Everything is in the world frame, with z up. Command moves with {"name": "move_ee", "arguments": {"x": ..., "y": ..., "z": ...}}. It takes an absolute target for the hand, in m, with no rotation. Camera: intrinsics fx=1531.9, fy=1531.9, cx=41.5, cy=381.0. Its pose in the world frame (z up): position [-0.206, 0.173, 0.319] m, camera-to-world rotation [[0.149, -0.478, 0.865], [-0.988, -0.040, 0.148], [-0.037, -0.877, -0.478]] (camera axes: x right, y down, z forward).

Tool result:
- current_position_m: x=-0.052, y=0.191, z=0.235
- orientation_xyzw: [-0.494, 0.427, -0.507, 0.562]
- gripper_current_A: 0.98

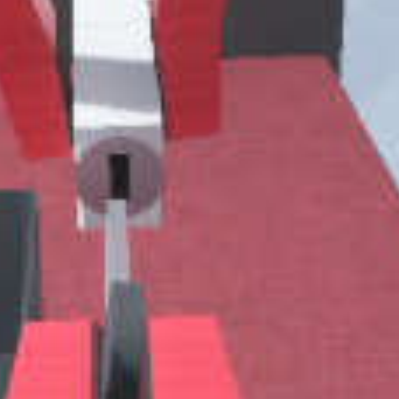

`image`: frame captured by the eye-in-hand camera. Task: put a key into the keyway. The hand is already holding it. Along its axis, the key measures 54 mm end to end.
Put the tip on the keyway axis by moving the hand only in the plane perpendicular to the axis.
{"name": "move_ee", "arguments": {"x": -0.052, "y": 0.190, "z": 0.235}}
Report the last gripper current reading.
0.98 A
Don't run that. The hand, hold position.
{"name": "move_ee", "arguments": {"x": -0.052, "y": 0.191, "z": 0.235}}
